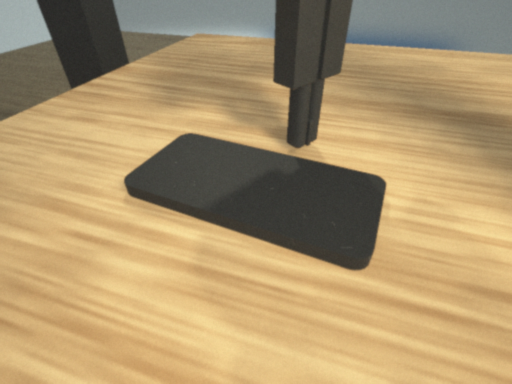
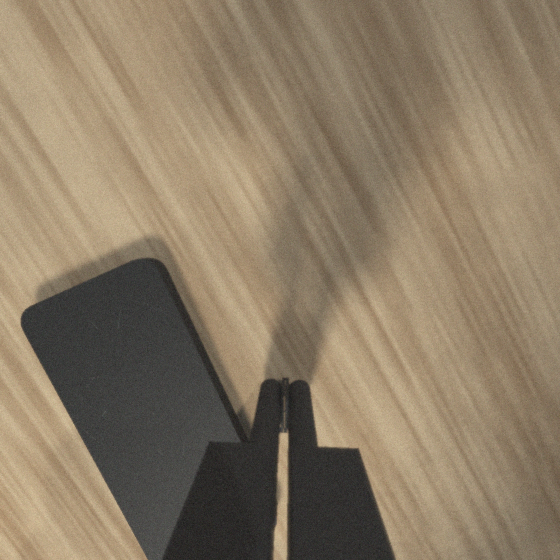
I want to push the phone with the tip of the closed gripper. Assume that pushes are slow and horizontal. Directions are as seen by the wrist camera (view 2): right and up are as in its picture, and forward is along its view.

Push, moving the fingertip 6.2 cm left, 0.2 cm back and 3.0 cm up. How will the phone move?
It slides, and turns counterclockwise by about 20° (seen from above).
